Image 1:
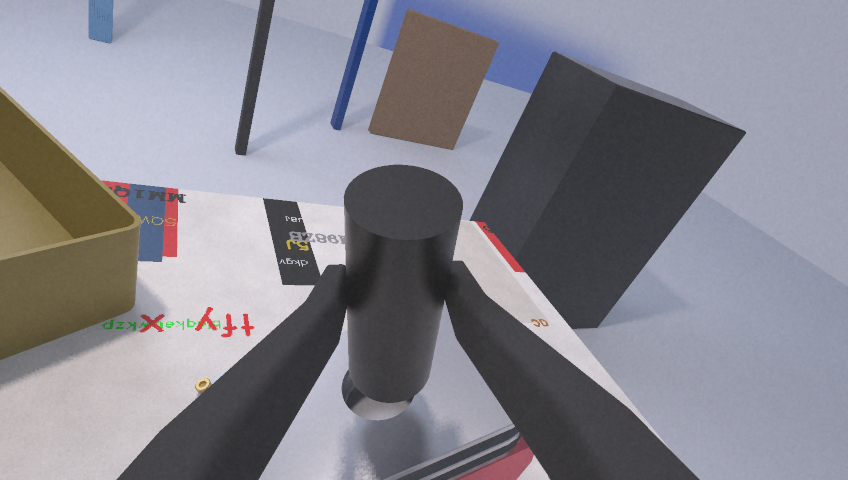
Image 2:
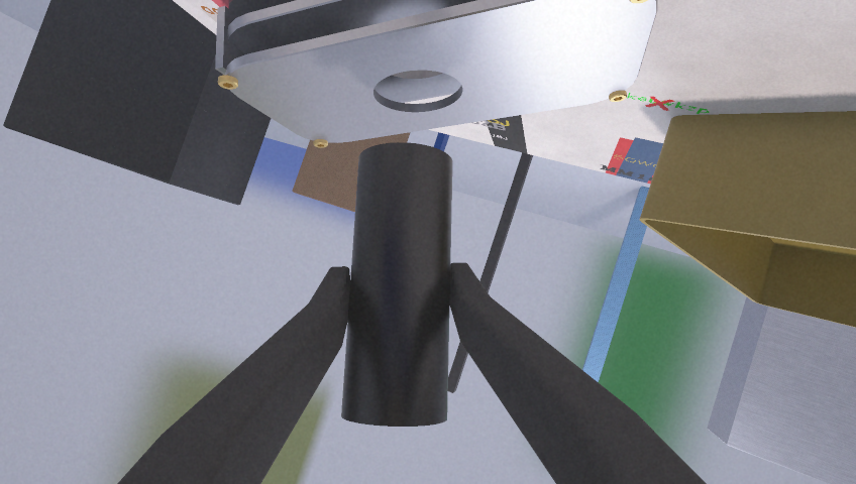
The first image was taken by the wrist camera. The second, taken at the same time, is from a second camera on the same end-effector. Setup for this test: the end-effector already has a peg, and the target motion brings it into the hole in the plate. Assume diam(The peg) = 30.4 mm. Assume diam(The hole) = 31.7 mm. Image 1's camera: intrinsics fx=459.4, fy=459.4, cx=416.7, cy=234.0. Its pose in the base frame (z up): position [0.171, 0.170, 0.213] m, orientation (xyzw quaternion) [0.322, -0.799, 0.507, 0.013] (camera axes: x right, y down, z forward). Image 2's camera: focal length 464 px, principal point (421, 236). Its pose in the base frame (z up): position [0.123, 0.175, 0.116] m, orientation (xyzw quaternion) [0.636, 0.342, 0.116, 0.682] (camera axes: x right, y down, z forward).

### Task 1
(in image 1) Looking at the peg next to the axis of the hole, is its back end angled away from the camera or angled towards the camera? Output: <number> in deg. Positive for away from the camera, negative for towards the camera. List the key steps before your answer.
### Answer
If it were straight, the peg would be seen about 34° from end-on
It's seen about 31° from end-on
Its back end leans 34 - 31 = 3° towards the camera, so its tip points away from the camera
Answer: -3
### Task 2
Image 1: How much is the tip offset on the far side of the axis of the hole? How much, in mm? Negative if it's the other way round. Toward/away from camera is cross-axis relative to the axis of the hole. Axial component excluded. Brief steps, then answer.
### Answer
Image 1: tip at (390, 364), hole at (379, 384)
Image 2: tip at (405, 161), hole at (418, 93)
Let g be the gap along the axis, d the offset away from image 1's camera, and s the offset to the right in image 1
s ≈ 4.8 mm
In image 1 it looks 6.8 mm out along the axis: 0.53 g + 0.85 d - 0.02 s = 6.8
In image 2 it looks 21.1 mm out along the axis: 0.89 g + 0.45 d = 21.1
Solving: g = 28.6 mm, d = -9.7 mm
Answer: -9.7
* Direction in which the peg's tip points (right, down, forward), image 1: [-0.09, 0.73, 0.68]
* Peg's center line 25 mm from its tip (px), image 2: (402, 237)
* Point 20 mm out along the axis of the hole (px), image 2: (420, 147)
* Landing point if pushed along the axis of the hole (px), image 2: (403, 80)
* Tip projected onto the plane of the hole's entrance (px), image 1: (392, 404)
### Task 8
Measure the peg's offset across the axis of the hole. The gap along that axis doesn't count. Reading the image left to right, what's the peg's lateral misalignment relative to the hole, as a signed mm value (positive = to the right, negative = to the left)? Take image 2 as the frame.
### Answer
-4.9 mm
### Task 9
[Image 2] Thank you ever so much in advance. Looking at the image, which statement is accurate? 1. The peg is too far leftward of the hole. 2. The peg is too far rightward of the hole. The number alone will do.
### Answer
1
